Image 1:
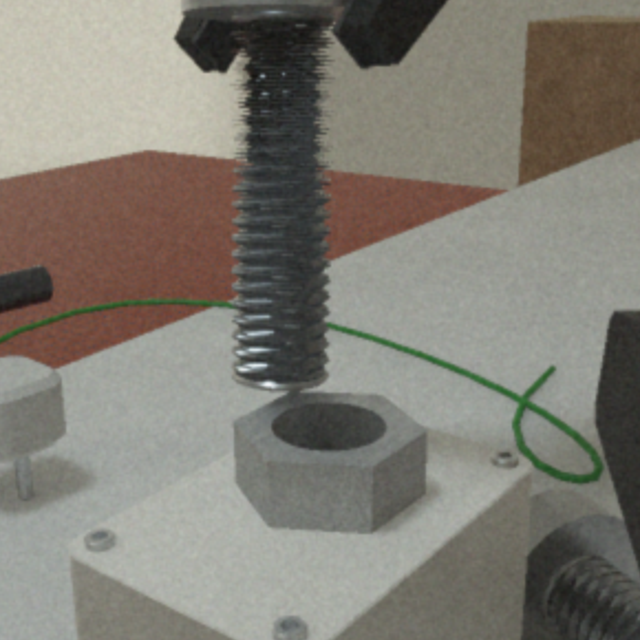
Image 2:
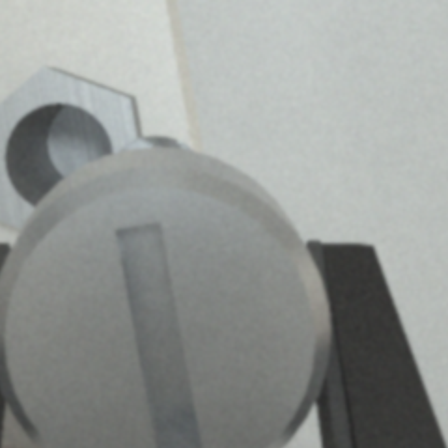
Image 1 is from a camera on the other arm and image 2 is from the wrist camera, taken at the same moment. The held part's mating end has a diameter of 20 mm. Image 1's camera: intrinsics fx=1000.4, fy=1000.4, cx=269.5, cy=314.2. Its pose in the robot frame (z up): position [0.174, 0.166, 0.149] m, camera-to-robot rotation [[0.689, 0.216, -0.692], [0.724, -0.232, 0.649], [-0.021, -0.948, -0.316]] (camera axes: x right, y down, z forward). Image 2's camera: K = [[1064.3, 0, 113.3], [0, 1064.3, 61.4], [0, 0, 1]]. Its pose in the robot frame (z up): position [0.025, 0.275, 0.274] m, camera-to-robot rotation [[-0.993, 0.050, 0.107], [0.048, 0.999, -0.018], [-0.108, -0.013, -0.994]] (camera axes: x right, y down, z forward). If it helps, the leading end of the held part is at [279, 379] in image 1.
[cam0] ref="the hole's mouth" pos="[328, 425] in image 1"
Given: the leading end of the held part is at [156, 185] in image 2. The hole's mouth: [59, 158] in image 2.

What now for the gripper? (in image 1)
Tilt the held part's back end 7° toward the viewer, pivoting on its tip. Move the held part 9 mm to the right and 17 mm toward the viewer. Then guide it straight in.
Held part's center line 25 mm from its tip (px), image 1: [281, 255]
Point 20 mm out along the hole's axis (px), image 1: [328, 322]
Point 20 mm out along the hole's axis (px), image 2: [40, 166]
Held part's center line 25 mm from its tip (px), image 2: [157, 215]
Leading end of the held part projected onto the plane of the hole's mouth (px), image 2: [157, 183]
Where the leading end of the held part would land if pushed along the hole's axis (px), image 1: [280, 389]
